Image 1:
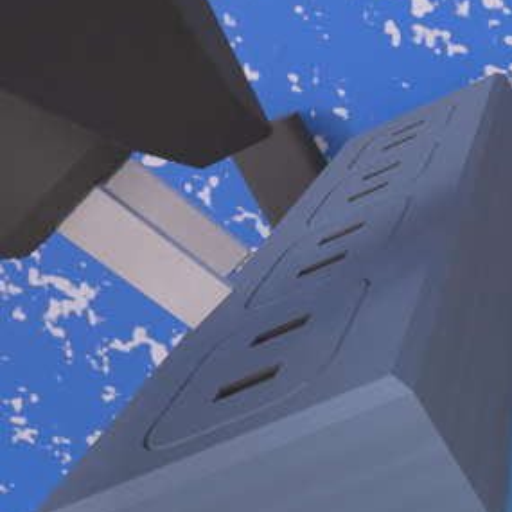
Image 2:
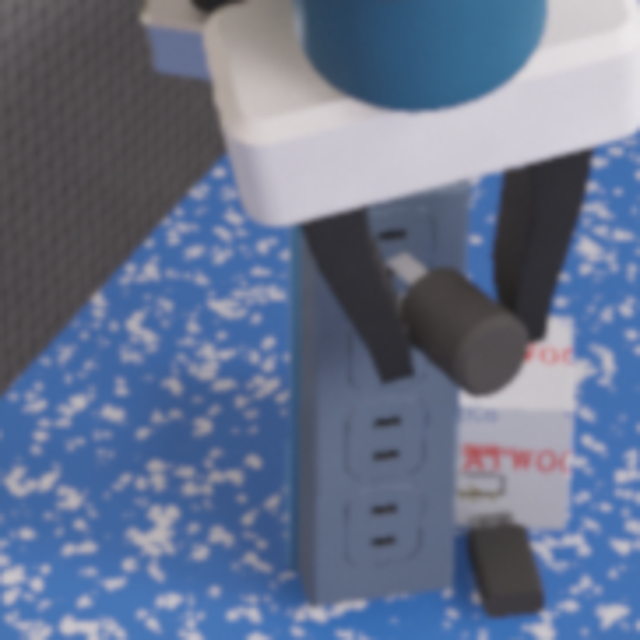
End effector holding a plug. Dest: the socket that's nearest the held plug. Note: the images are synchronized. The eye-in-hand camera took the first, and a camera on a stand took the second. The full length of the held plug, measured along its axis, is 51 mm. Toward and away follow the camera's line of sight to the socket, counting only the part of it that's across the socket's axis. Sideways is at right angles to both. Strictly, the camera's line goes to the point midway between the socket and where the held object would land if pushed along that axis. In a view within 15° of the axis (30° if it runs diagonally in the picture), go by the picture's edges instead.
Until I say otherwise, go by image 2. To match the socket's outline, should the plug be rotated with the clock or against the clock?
with
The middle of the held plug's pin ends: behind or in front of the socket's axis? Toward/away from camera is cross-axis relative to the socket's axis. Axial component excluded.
Behind
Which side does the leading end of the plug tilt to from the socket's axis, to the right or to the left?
Left
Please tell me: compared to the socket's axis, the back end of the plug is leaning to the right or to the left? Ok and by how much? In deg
Right, 19 degrees
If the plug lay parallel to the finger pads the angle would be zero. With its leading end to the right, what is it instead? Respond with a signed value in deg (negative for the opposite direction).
-19
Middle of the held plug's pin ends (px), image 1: (226, 288)
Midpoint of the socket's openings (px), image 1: (264, 354)
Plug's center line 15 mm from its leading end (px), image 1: (114, 203)
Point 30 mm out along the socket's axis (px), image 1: (109, 128)
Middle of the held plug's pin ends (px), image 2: (399, 276)
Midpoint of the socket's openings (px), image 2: (392, 253)
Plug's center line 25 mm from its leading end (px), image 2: (445, 316)
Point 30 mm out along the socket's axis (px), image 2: (414, 314)
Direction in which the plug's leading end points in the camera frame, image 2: [-0.53, -0.32, 0.78]
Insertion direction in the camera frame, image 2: [-0.24, -0.45, 0.86]
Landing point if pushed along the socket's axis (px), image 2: (393, 258)
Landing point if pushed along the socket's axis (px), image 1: (267, 348)
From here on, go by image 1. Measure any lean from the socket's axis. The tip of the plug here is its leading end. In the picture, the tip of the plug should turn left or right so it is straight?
left
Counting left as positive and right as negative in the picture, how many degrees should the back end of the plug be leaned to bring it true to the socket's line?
-18°
